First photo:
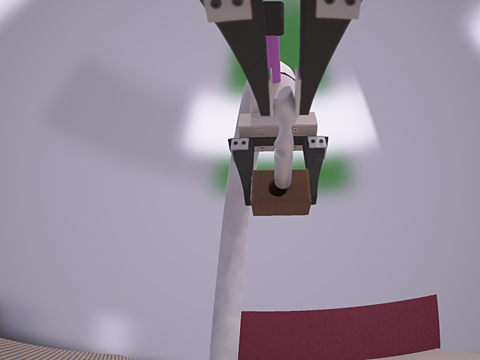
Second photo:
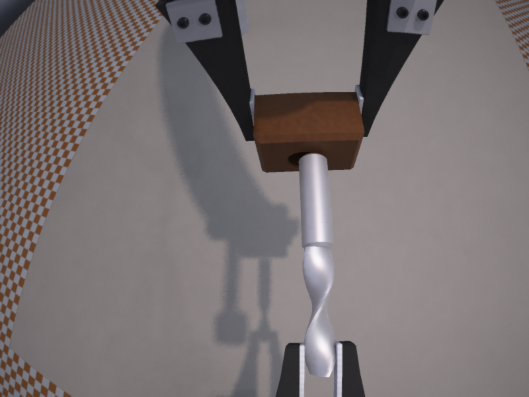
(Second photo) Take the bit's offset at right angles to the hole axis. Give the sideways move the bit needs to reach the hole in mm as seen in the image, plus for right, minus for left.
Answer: -4.2 mm

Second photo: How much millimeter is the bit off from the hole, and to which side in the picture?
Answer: 4.2 mm to the right

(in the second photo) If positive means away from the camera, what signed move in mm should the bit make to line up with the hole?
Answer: +3.8 mm

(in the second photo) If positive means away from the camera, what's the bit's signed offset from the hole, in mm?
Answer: -3.8 mm
